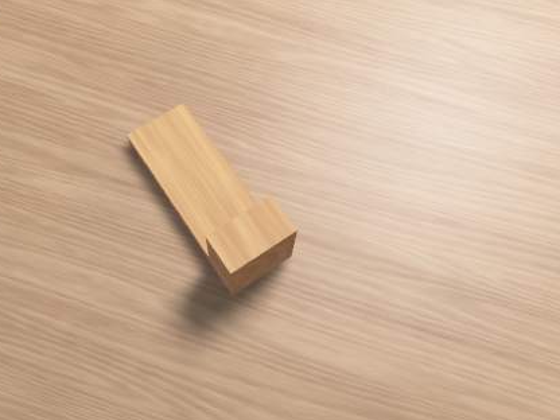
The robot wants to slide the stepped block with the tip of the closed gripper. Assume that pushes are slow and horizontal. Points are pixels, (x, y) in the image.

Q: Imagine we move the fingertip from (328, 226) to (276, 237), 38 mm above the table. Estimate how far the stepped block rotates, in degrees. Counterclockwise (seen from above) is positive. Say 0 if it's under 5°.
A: -12
